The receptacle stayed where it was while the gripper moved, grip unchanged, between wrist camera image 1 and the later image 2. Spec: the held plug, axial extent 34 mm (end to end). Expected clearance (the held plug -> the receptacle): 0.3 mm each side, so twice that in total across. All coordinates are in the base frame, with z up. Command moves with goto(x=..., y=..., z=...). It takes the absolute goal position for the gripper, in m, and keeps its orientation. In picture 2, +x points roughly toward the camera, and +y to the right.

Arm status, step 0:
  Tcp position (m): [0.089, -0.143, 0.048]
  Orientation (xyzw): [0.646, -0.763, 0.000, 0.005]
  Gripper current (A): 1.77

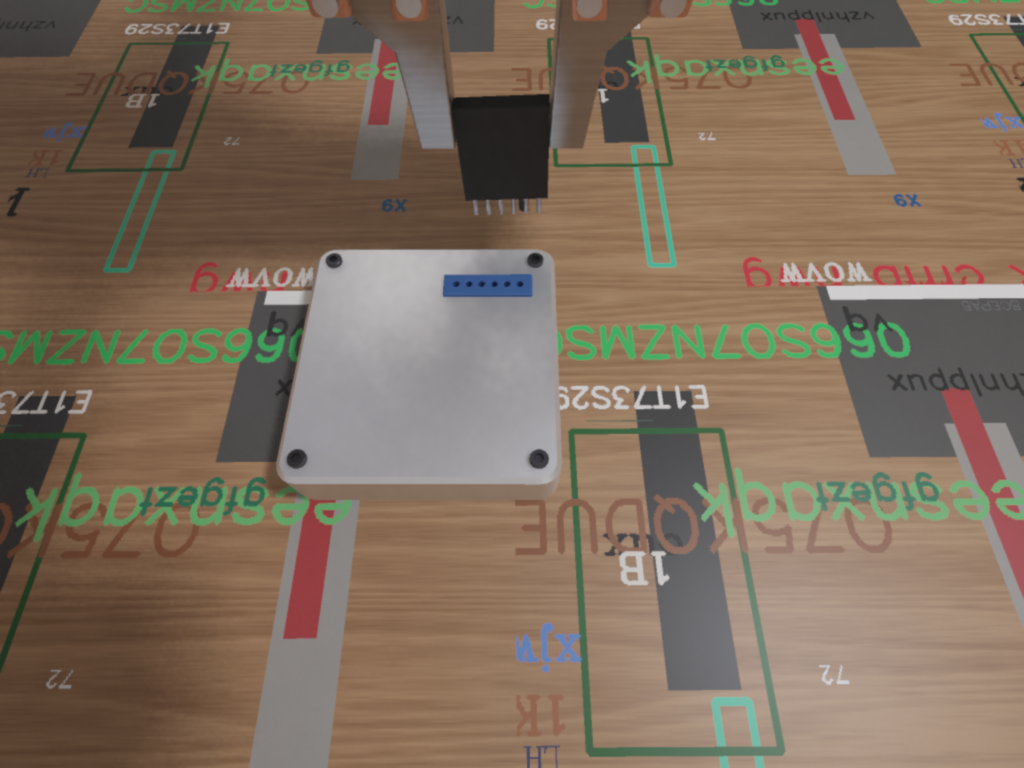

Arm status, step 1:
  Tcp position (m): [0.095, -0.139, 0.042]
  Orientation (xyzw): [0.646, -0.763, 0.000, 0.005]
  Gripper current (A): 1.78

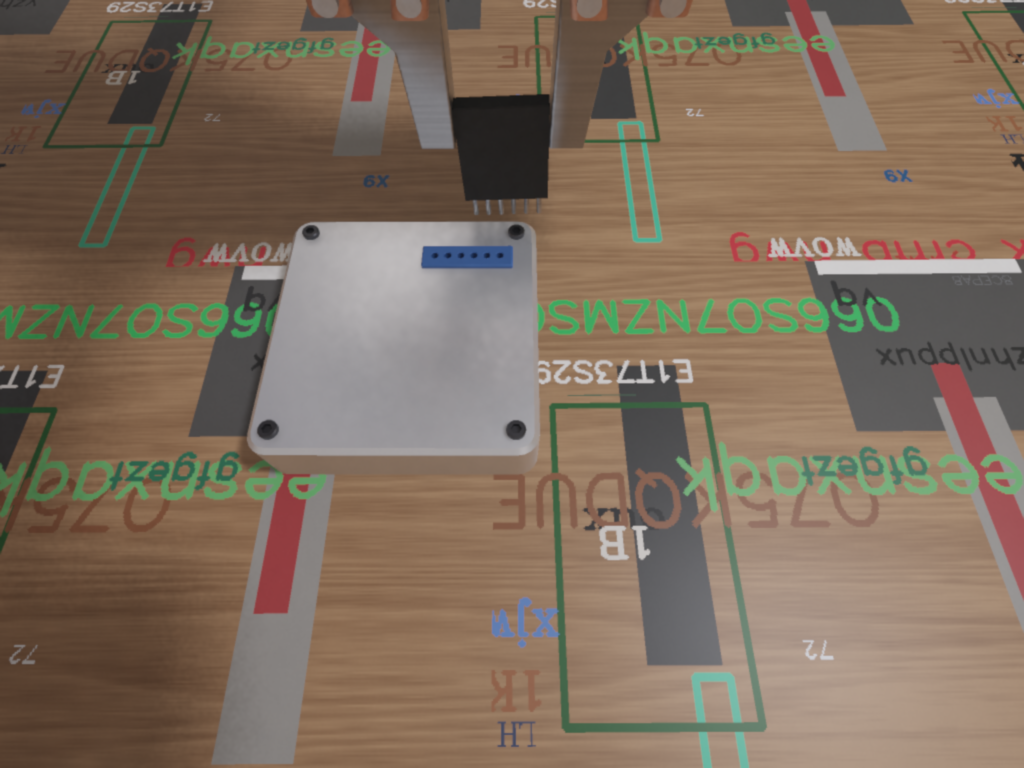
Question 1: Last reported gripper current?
1.78 A
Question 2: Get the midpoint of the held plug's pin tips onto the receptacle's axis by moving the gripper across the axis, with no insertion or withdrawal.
goto(x=0.108, y=-0.152, z=0.042)
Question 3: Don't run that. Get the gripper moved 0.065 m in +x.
goto(x=0.160, y=-0.139, z=0.042)
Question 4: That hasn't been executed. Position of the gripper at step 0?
[0.089, -0.143, 0.048]
